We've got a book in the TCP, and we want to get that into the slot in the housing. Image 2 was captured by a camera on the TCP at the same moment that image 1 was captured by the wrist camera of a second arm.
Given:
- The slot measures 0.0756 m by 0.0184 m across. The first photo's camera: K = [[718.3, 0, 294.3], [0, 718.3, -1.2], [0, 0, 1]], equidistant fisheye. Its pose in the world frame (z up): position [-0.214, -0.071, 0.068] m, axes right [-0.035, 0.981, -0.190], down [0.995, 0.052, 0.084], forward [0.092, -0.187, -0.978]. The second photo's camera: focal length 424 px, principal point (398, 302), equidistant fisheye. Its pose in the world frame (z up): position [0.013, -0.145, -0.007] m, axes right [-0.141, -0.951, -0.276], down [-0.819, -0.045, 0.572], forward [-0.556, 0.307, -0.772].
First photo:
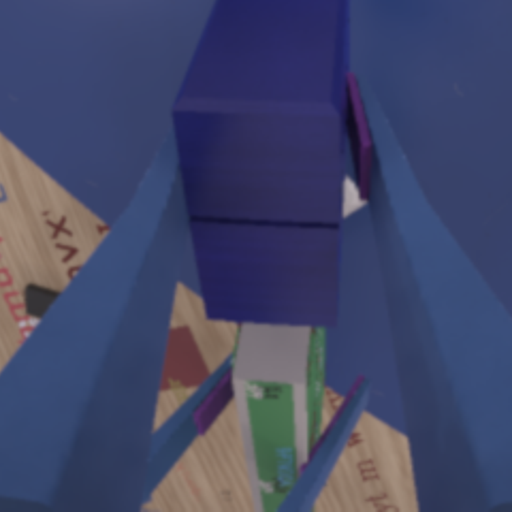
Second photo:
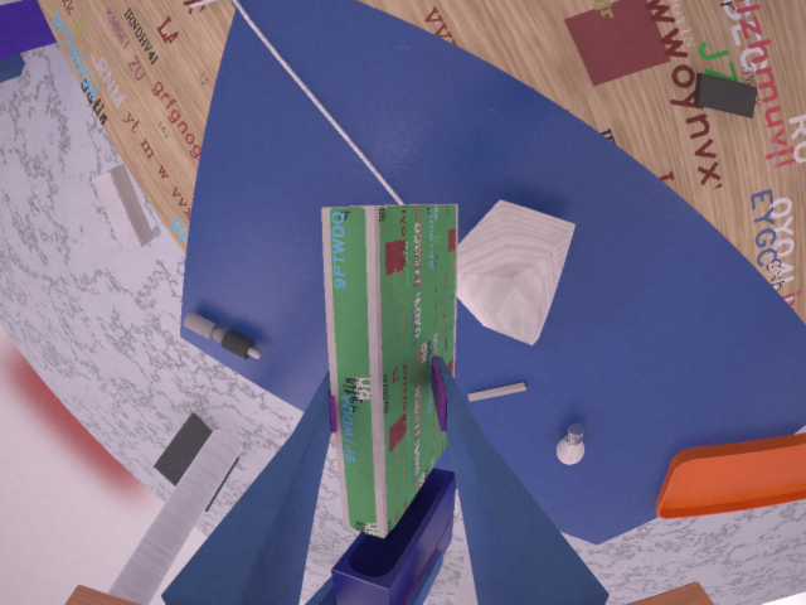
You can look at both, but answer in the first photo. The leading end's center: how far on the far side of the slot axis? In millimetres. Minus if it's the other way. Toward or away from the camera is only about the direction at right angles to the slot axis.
-1.0

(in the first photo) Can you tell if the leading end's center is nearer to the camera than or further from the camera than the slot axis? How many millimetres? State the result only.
Nearer, 1.0 mm

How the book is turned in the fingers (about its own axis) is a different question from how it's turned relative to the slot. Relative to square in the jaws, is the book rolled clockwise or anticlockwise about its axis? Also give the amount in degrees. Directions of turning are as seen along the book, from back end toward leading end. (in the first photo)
Clockwise, 25°

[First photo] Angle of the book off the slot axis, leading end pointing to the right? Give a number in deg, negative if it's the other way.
0

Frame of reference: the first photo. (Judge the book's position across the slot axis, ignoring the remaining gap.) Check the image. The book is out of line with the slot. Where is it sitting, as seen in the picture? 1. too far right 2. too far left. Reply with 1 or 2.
2

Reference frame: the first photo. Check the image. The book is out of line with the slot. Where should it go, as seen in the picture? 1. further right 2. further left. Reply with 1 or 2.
1

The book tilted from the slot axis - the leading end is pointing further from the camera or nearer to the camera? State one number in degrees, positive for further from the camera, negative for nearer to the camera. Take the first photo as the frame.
0
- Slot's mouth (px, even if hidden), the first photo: (291, 183)
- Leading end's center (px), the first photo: (285, 260)
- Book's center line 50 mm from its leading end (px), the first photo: (290, 369)
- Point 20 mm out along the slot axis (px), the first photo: (293, 244)
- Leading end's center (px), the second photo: (405, 475)
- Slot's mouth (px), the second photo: (402, 516)
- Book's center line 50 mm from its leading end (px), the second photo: (404, 361)
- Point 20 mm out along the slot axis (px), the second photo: (401, 481)
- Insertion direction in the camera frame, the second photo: [0.02, 0.97, 0.23]
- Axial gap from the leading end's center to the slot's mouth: 24.7 mm
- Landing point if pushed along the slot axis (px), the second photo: (406, 519)
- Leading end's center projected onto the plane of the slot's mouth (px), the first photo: (281, 187)

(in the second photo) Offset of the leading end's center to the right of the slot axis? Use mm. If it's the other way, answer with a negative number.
+1.5

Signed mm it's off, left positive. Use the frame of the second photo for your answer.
-1.5 mm

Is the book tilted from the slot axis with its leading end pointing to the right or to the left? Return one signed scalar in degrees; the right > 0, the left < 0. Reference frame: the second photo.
0

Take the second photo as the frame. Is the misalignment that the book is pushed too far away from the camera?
No
